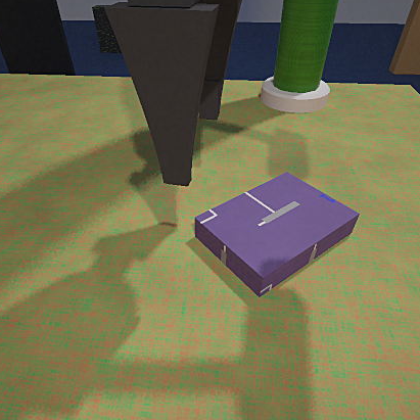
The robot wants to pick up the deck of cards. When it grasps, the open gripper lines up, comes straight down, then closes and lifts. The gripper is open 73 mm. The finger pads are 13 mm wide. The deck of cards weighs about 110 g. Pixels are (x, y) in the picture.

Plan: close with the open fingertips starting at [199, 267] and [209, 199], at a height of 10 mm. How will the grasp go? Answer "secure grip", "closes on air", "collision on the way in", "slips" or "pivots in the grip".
slips
